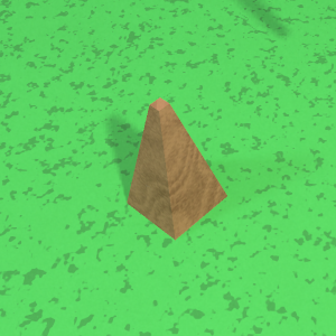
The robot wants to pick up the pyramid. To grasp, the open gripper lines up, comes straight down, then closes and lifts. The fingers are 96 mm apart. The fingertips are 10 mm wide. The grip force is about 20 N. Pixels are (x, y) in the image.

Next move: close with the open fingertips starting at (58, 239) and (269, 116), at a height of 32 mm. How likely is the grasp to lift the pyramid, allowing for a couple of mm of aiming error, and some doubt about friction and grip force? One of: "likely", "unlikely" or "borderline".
borderline
